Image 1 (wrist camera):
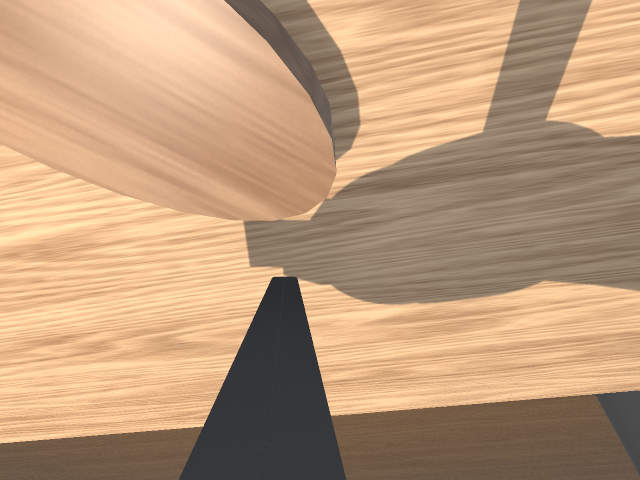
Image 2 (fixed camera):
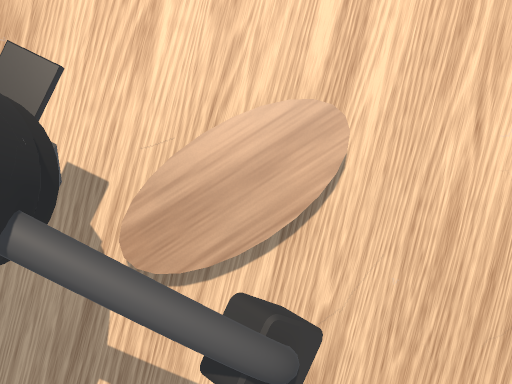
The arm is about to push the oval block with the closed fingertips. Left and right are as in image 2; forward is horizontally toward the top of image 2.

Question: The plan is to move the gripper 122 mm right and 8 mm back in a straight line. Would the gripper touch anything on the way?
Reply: Yes.
